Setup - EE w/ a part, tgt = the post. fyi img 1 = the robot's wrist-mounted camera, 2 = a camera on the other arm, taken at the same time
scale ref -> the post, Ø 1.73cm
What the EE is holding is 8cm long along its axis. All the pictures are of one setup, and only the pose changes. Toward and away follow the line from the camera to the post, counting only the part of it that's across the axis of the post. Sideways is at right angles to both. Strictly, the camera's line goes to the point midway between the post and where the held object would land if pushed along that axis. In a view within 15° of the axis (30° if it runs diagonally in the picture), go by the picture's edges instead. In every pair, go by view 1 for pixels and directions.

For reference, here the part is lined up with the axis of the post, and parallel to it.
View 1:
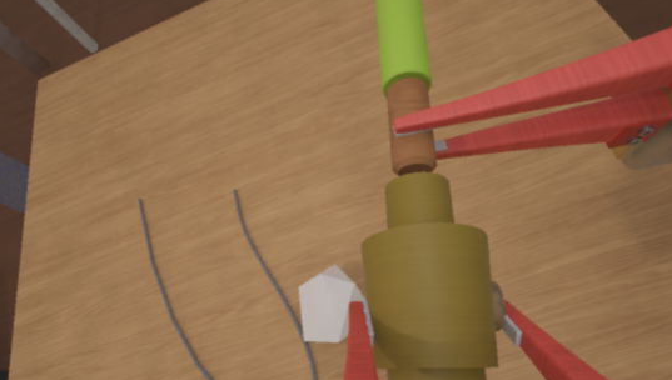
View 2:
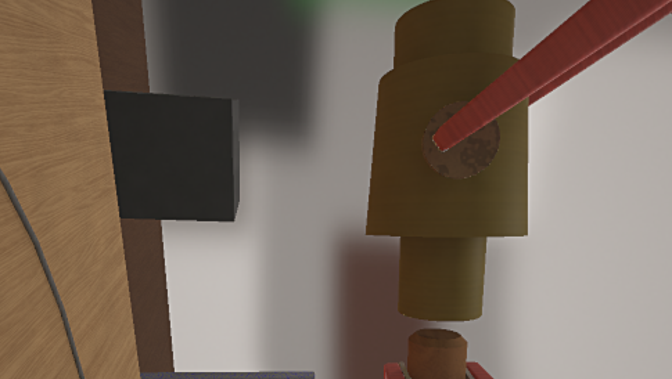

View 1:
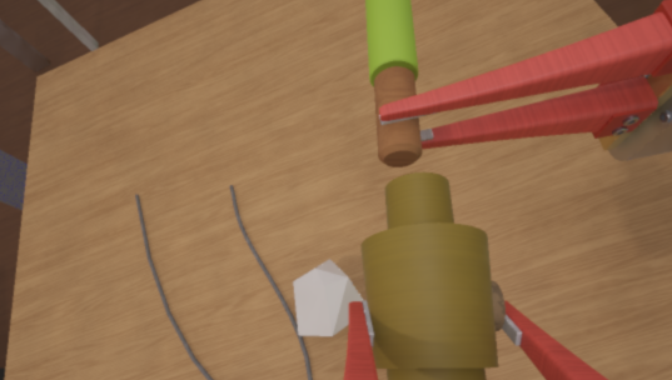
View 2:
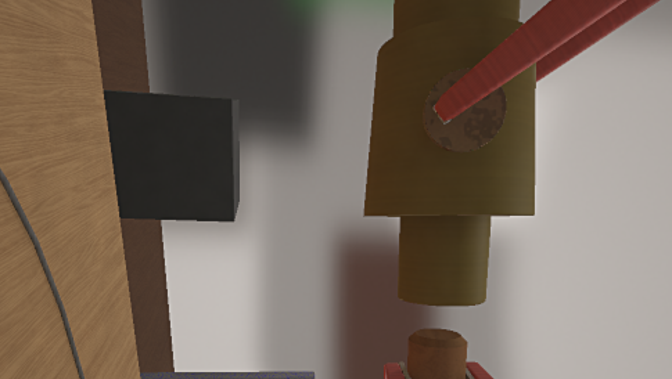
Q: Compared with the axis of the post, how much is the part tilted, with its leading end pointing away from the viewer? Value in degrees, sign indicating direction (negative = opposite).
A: 0

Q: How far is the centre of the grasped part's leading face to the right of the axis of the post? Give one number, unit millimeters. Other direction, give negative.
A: 5

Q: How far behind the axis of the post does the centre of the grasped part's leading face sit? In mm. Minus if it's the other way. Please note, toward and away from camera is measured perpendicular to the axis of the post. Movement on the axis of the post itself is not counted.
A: 2
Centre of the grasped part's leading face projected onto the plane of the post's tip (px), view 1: (413, 159)

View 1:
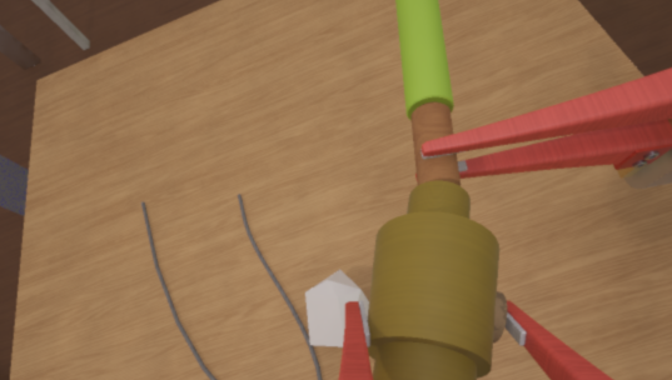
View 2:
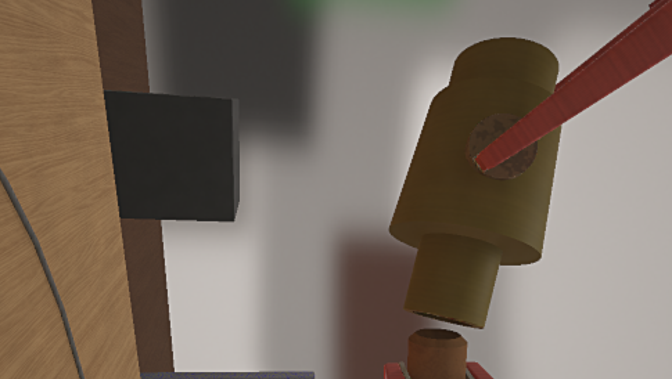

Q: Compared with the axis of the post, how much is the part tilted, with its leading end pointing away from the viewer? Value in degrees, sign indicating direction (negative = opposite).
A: 17

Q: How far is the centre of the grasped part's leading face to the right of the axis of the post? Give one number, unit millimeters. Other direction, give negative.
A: -1

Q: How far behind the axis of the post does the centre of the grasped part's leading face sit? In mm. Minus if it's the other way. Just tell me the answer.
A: -2
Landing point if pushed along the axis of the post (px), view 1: (437, 190)

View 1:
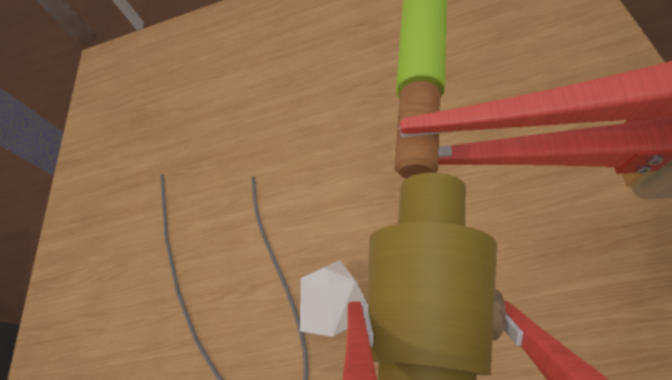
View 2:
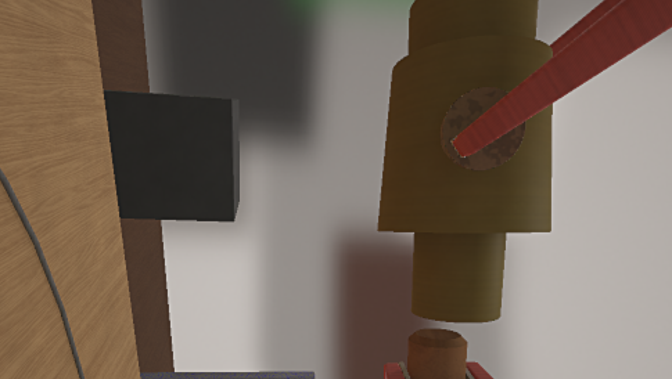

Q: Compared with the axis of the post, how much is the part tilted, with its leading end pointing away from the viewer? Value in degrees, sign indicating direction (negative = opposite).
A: 0

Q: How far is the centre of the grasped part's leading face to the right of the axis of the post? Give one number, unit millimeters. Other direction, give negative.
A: 7

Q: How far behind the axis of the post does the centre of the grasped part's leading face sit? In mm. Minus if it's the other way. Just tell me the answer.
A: -2
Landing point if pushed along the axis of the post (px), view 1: (433, 170)

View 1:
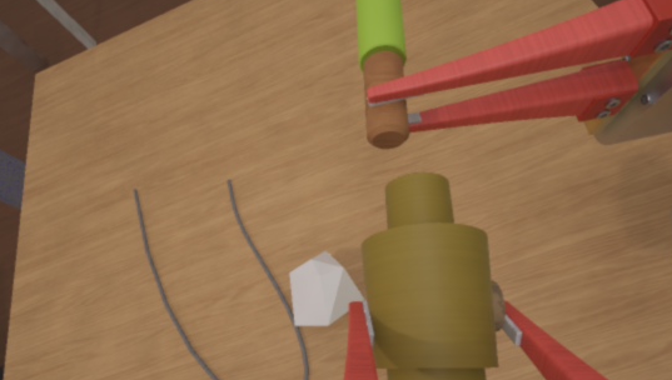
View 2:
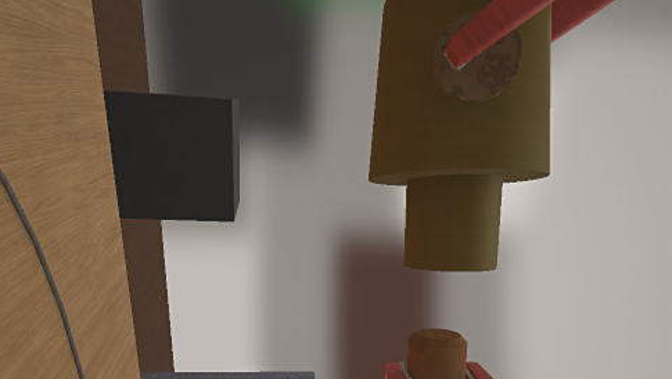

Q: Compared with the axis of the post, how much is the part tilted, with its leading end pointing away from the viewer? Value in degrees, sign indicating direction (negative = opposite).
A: 0

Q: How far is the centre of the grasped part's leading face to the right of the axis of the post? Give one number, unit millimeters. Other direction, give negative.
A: 9
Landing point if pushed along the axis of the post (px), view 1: (411, 139)

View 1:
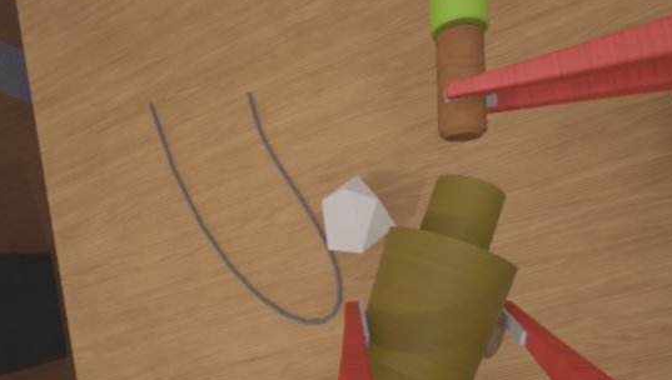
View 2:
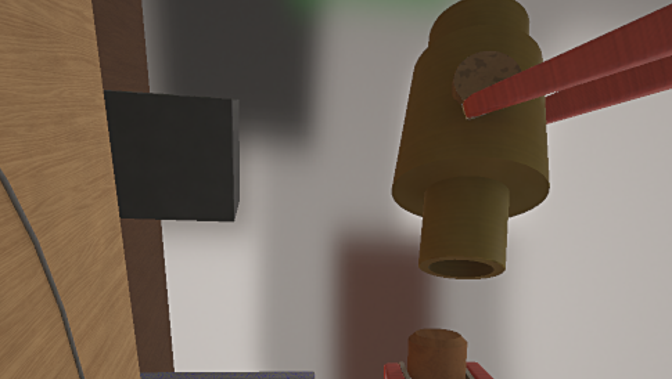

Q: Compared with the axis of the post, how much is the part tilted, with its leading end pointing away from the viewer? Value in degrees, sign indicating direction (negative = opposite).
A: 12

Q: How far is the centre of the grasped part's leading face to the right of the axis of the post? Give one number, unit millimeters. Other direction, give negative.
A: 2

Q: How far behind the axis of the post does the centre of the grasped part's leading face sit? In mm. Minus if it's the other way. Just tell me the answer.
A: -5
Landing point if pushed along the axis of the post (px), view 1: (468, 133)
